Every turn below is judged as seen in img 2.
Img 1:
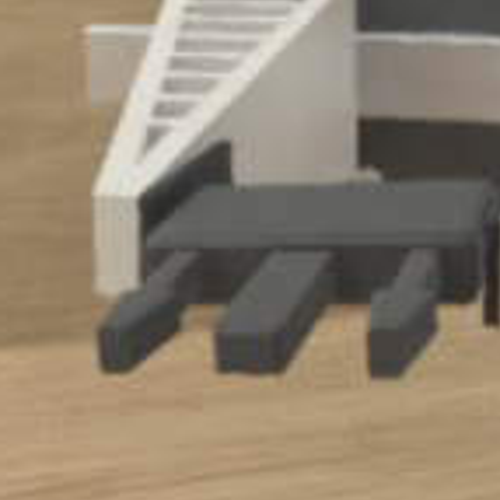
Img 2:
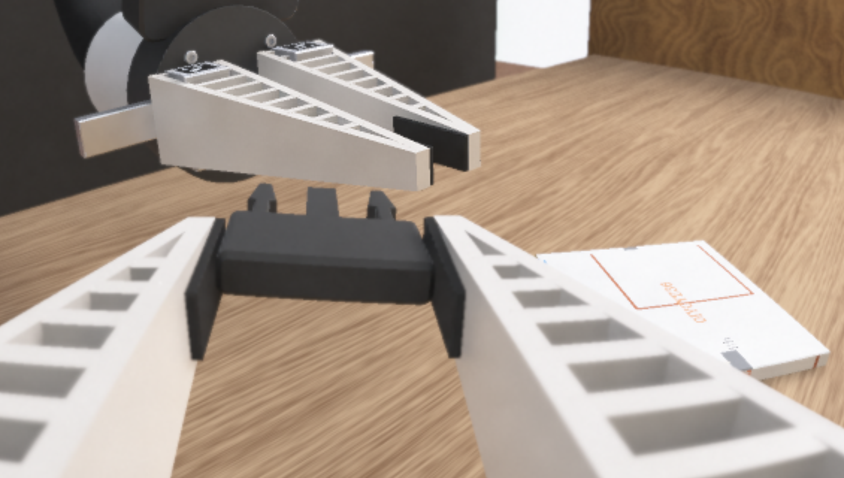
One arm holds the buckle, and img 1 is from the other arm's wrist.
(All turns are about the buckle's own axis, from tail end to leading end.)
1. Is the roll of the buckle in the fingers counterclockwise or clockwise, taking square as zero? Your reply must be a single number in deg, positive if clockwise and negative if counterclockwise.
+4.4
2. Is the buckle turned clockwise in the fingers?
Yes
